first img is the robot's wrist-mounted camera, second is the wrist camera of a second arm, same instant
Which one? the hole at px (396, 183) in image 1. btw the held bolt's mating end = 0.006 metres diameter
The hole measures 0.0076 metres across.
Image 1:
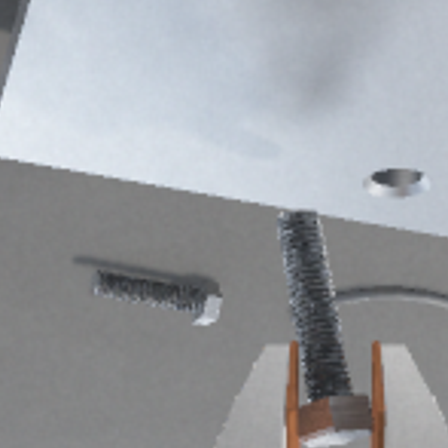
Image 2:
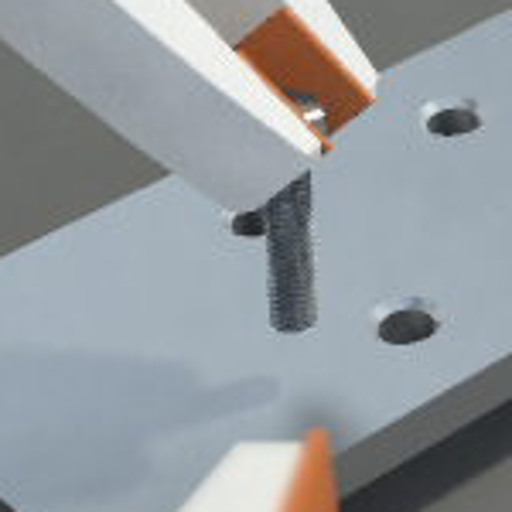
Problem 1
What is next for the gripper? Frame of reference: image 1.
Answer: Swing the held bolt's back end 10 deg to the left, pivoting on its leading end. Shift the held bolt 13.8 mm to the right and 7.4 mm away from the viewer. Then push it straight in.
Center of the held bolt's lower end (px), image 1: (297, 216)
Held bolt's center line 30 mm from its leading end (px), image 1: (338, 437)
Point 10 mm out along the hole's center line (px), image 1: (398, 249)
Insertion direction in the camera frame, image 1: [0.00, -0.95, 0.32]
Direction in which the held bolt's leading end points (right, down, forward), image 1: [-0.18, -0.93, 0.31]
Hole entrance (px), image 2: (405, 320)
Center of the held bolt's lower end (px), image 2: (294, 323)
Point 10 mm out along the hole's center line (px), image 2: (396, 259)
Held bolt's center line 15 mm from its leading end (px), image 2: (288, 216)
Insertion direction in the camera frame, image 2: [0.00, 0.79, 0.62]
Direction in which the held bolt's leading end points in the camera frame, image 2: [-0.06, 0.88, 0.47]
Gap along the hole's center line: 8.1 mm
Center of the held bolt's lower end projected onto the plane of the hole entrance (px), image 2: (302, 373)
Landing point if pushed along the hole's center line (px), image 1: (298, 161)

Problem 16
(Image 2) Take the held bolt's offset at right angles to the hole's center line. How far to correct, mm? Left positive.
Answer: -13.8 mm

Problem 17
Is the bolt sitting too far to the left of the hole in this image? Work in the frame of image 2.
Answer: Yes

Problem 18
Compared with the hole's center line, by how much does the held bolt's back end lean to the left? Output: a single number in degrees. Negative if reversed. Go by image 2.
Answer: -6

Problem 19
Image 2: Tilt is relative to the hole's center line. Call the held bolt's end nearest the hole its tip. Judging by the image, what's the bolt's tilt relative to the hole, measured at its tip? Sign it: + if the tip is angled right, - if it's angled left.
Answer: -6°
